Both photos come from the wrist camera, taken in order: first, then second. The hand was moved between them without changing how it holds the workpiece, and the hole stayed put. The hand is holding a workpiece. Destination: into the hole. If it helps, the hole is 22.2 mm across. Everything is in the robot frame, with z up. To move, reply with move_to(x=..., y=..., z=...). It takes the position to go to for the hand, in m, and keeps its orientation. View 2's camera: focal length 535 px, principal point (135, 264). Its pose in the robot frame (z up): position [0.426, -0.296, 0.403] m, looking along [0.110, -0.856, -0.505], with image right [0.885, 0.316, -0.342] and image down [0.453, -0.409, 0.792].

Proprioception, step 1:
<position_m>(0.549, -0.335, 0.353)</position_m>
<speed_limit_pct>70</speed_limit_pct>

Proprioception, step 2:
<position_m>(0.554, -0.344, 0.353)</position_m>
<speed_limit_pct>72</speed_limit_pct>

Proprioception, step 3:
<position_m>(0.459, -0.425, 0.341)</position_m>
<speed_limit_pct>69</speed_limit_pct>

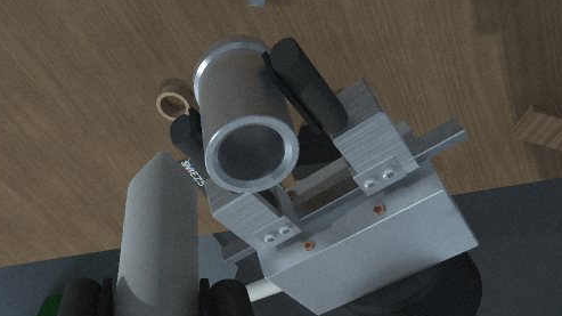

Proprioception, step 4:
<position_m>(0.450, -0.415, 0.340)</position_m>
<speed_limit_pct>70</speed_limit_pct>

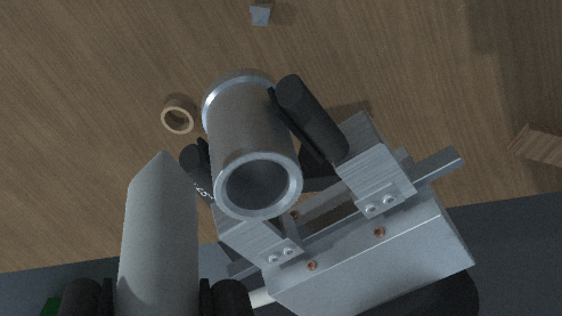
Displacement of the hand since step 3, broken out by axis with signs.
(-0.009, 0.010, -0.001)
